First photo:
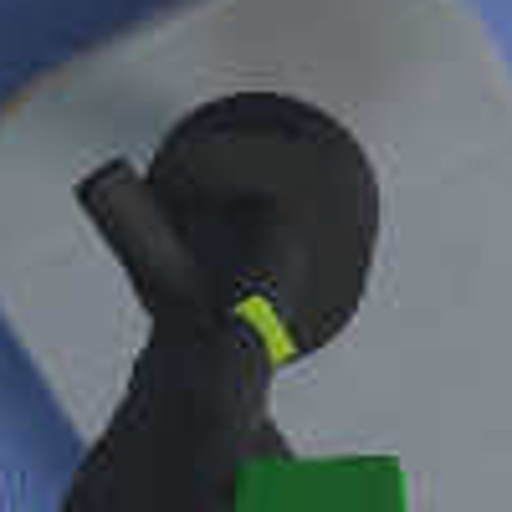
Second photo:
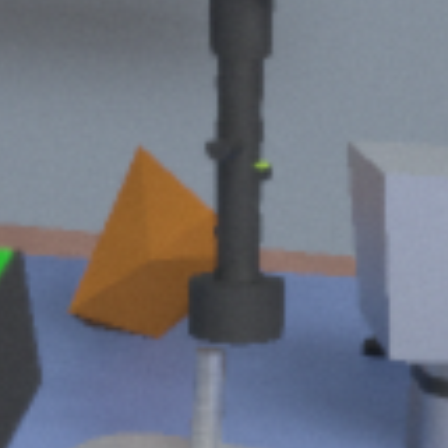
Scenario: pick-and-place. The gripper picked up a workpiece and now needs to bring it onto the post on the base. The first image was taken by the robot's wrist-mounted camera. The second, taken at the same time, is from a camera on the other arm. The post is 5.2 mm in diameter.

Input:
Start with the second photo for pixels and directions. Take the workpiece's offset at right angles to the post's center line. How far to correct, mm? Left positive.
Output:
4.0 mm
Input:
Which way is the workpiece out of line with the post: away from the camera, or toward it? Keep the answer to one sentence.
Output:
It is out of line away from the camera.
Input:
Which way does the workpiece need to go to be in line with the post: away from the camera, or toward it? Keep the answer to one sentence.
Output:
It needs to go toward the camera.
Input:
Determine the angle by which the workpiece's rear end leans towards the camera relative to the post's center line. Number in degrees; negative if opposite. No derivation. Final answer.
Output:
0
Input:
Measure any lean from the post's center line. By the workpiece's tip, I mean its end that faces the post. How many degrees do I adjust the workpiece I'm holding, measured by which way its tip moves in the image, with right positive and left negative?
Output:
-2°
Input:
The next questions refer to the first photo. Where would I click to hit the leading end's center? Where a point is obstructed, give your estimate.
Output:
[262, 206]
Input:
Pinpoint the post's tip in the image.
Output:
[241, 248]
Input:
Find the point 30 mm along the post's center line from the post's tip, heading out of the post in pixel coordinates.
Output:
[197, 399]
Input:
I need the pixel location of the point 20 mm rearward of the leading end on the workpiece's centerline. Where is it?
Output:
[227, 308]
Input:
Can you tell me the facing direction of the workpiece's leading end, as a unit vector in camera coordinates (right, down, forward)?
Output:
[0.03, -0.44, 0.90]
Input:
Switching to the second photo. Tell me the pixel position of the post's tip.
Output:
[211, 351]
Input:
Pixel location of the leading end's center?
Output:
[236, 335]
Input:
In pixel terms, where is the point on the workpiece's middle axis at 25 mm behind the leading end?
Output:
[238, 186]
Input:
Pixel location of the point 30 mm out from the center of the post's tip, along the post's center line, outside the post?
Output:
[221, 171]
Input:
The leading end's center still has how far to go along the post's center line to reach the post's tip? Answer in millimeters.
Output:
2.7 mm
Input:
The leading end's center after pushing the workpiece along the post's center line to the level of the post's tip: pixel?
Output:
[235, 351]
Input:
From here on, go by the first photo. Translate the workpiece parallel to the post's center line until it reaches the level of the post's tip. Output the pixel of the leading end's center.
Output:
[266, 195]
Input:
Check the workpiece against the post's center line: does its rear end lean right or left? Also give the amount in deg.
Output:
1 deg left
